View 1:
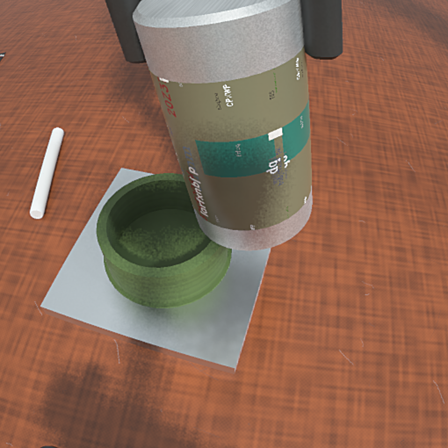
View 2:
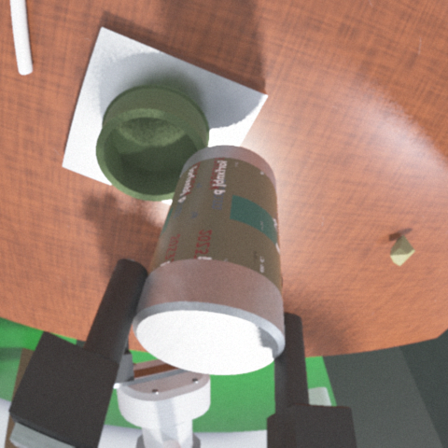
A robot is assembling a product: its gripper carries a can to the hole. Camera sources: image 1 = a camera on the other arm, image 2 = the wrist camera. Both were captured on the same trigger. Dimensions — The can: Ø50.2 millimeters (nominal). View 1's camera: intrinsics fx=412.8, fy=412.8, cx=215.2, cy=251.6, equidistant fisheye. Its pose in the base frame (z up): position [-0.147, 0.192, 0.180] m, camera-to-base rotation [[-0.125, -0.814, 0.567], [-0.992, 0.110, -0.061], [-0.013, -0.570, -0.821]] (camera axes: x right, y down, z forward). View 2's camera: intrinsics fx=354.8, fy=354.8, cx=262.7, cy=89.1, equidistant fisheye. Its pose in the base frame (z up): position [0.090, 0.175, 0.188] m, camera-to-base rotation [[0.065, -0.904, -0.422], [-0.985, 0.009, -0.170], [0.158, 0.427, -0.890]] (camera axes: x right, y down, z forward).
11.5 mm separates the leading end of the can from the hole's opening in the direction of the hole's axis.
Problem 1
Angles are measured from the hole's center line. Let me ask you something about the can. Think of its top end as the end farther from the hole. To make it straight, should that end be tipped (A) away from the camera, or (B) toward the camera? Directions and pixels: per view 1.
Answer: B
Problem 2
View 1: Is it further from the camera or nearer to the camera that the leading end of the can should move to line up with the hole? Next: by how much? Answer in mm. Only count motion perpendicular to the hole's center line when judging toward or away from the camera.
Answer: 5 mm further
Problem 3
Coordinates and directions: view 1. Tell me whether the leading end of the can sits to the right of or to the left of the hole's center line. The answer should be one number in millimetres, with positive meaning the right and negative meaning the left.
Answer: 42
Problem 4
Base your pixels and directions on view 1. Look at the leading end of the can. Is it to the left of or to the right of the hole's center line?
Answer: right
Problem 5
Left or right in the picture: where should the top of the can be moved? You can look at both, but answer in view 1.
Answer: Right
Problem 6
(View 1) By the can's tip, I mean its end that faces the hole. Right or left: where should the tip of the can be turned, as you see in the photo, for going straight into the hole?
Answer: left
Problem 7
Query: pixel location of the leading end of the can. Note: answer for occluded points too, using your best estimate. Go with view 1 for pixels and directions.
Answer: (254, 207)
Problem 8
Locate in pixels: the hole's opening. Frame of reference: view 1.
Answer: (161, 220)
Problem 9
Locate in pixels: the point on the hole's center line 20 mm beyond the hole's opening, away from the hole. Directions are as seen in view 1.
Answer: (155, 190)
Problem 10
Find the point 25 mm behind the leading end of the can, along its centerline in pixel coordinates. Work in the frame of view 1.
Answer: (246, 163)
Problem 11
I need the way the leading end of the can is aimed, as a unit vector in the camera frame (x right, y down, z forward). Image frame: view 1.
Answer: [0.18, 0.60, 0.78]
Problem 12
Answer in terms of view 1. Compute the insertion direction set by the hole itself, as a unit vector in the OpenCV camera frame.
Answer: [0.01, 0.57, 0.82]
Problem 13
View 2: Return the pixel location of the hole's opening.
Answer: (150, 159)
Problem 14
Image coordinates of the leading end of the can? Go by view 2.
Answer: (228, 183)
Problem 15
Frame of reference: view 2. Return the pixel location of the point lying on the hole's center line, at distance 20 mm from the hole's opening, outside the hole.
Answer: (146, 183)
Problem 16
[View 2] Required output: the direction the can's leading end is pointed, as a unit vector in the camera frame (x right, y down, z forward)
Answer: [0.00, -0.35, 0.93]
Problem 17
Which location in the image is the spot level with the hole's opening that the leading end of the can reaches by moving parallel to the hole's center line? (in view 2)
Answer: (226, 170)
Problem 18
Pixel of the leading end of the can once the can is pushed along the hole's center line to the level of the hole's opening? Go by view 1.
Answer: (252, 224)
